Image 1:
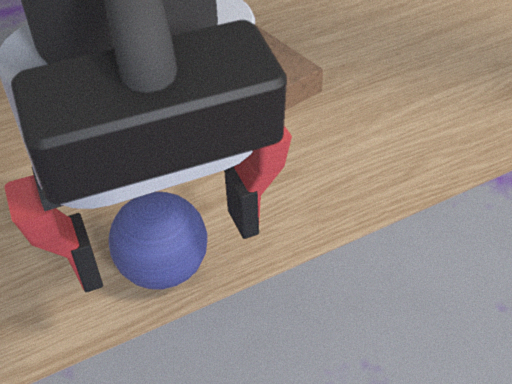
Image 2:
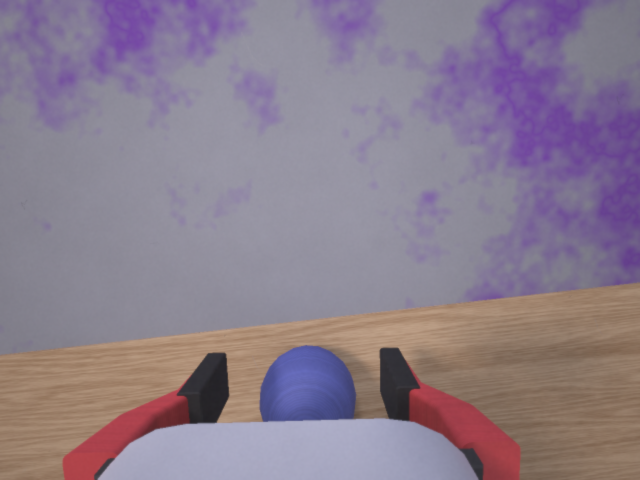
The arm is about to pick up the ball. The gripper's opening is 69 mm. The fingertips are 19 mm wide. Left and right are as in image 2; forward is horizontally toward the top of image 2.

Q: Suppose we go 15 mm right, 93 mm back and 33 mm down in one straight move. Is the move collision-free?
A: Yes
